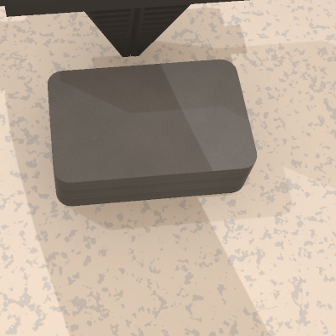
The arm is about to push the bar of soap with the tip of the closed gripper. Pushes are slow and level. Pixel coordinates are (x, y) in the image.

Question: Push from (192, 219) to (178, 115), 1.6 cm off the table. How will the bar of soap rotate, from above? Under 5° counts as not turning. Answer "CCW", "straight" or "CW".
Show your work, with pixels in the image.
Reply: In the image, it goes mostly up.
The center of mass is at (146, 131).
The push's line passes right of the center of mass.
Pushing up, right of the center of mass, turns it counterclockwise.
Answer: CCW
